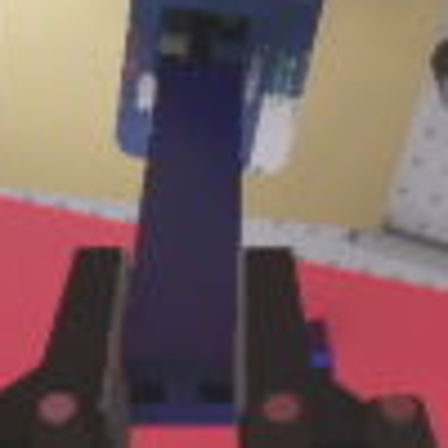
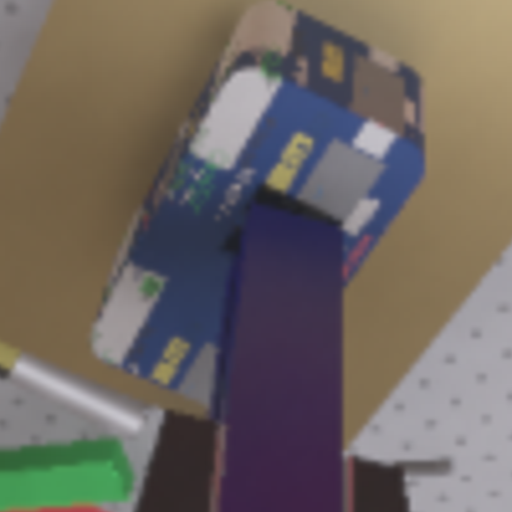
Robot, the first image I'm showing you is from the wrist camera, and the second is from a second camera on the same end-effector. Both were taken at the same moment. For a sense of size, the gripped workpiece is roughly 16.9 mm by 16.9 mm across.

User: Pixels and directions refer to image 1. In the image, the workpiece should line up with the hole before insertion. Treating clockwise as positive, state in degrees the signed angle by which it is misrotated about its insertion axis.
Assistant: -10°
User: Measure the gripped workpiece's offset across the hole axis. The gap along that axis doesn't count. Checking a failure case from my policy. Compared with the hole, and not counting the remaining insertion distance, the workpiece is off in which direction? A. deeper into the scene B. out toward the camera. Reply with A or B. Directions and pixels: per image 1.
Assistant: A
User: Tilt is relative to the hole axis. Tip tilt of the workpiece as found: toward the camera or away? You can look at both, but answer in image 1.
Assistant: As found, the tip is tilted 3° toward the camera.
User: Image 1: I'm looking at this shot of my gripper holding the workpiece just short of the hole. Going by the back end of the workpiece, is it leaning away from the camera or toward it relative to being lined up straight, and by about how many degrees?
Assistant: Away from the camera, 3°
